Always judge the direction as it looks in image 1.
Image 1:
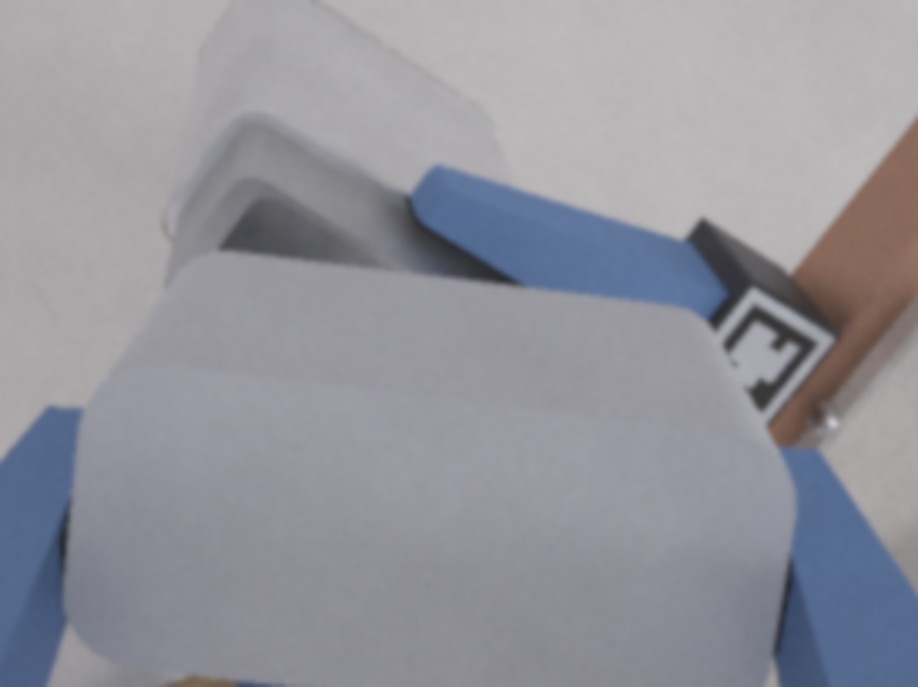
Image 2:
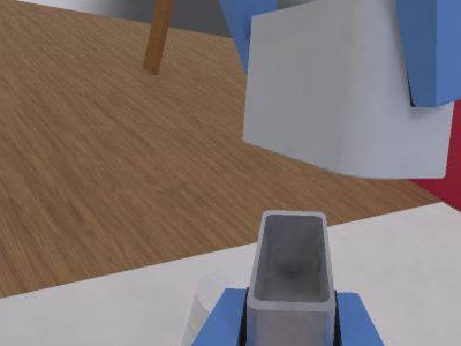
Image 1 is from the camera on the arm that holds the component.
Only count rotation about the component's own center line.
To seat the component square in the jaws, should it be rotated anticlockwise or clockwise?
anticlockwise
